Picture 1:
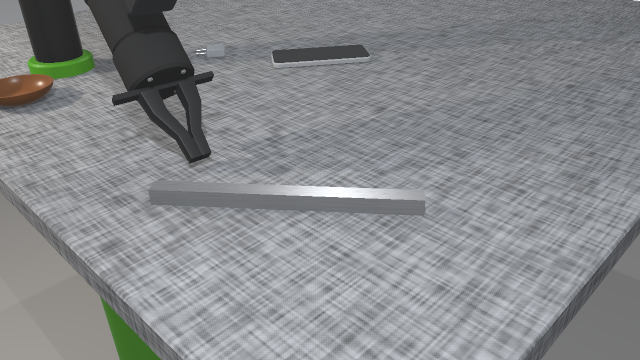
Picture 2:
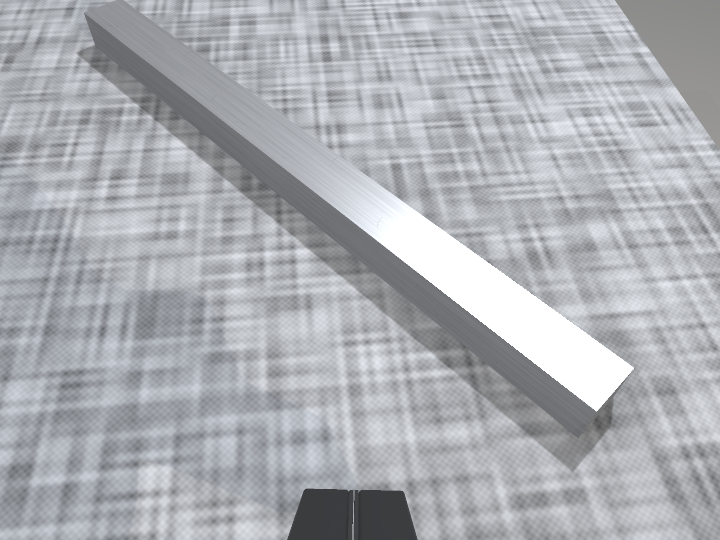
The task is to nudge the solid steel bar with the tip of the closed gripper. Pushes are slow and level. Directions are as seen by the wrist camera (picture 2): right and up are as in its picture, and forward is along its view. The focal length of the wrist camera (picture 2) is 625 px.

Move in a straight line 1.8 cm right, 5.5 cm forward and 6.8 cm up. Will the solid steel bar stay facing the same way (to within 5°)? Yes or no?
No
